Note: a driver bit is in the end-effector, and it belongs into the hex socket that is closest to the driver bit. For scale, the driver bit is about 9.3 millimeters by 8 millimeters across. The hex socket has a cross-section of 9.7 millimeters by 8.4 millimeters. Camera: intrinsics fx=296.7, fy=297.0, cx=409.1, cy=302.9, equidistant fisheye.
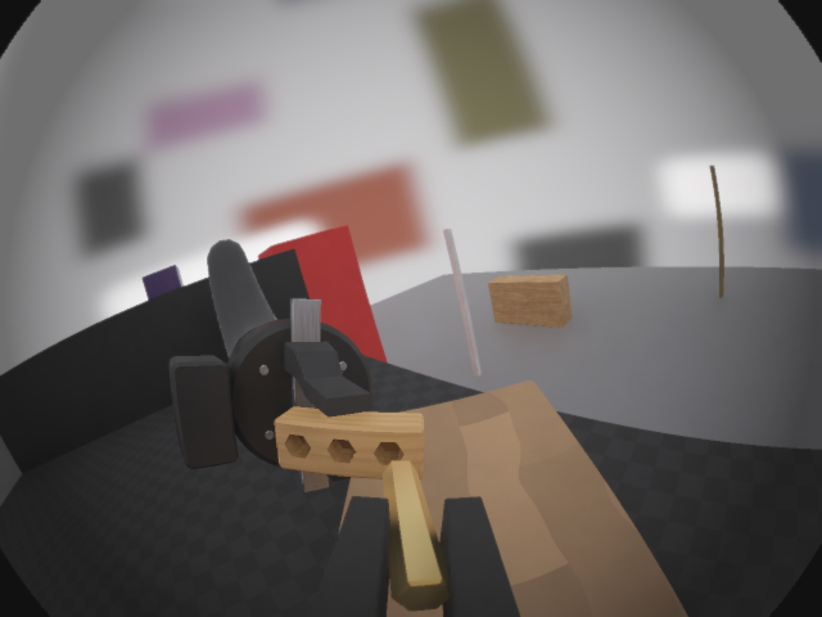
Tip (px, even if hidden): (400, 472)
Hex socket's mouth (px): (388, 454)
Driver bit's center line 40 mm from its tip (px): (421, 585)
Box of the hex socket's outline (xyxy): [374, 442, 403, 465]
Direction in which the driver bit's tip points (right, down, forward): [-0.11, 0.07, 0.99]
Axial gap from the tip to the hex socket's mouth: 13.9 mm
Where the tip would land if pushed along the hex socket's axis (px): (402, 451)

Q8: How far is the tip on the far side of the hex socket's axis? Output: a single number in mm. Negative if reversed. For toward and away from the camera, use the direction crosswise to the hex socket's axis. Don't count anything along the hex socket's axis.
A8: -1.8

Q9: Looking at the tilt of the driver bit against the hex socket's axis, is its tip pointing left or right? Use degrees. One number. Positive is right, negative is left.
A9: -7.2

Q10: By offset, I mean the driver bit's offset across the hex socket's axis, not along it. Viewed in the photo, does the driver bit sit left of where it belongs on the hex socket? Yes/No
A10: No

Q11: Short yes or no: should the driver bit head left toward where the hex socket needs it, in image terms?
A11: Yes

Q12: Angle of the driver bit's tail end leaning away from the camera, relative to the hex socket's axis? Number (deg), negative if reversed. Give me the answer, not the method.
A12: -2.3

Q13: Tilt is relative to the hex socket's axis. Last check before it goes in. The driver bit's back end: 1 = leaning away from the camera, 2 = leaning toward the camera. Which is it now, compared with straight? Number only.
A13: 2
